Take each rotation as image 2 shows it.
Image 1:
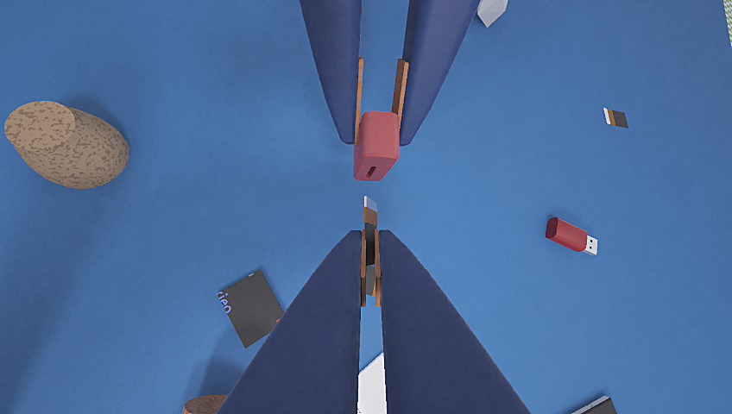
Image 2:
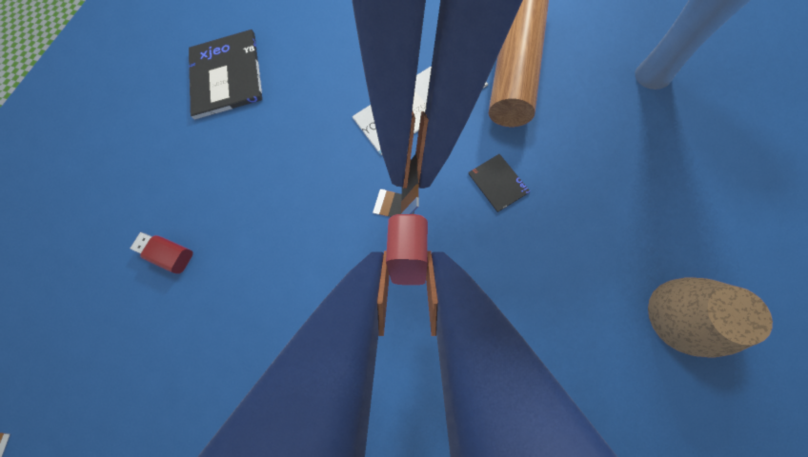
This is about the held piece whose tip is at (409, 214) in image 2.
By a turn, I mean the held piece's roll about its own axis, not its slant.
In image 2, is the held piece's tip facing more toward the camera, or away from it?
toward

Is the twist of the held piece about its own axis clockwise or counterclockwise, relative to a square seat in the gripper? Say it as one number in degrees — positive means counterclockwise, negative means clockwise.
-15

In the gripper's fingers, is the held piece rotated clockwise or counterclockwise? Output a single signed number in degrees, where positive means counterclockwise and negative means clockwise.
-15
